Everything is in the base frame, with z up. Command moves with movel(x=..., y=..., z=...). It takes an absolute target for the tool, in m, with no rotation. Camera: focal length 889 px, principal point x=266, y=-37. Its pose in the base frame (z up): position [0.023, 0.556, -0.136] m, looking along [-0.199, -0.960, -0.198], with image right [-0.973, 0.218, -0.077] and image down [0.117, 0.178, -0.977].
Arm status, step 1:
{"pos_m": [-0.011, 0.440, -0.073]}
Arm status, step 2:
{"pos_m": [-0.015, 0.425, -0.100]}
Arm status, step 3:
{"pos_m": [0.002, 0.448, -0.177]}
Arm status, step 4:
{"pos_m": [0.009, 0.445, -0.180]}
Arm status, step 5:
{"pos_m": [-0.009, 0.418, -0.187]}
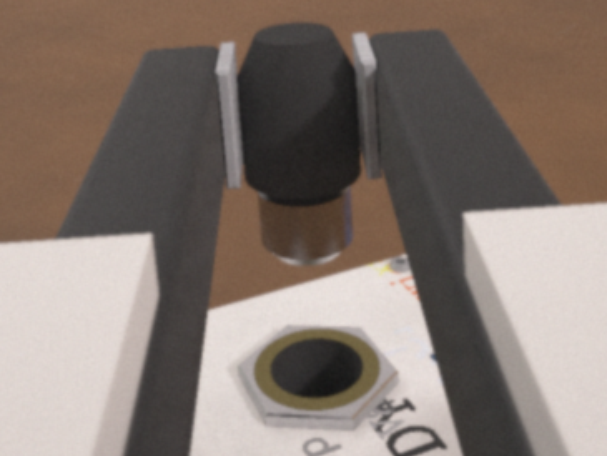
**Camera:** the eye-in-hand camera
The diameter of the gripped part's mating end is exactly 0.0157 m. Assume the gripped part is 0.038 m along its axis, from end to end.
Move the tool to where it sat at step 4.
movel(x=0.009, y=0.445, z=-0.180)
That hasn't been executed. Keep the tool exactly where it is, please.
movel(x=-0.009, y=0.418, z=-0.187)
